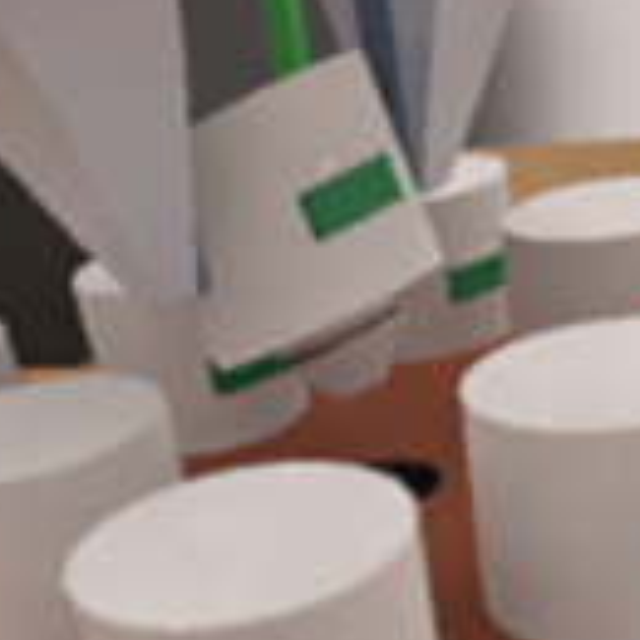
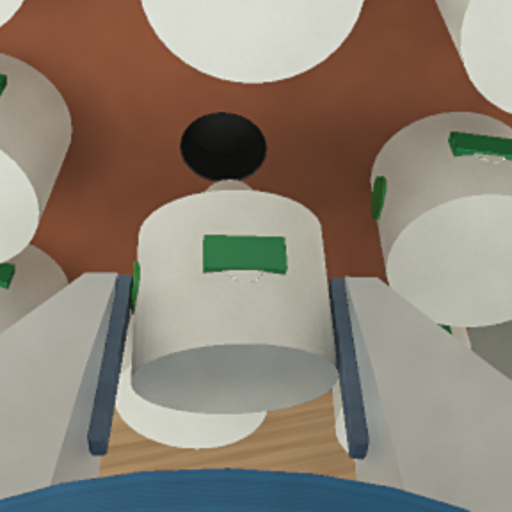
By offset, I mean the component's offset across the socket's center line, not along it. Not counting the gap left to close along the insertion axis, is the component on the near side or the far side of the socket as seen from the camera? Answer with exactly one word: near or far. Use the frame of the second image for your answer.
near

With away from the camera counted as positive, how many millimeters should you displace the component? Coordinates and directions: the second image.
1.5 mm

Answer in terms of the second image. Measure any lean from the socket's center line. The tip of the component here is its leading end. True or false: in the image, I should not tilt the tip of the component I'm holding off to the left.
True

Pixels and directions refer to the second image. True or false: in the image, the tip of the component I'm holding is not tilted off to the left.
False

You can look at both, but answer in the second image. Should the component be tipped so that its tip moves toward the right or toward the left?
Its tip should move toward the right.

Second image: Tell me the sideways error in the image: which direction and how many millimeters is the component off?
Right, 1.7 mm

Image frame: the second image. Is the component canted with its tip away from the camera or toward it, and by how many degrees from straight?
Tip toward the camera, 18°

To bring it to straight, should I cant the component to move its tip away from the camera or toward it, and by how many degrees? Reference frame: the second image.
Tip away from the camera, 18°

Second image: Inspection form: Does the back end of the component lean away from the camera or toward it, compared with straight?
The back end leans 18° away from the camera.
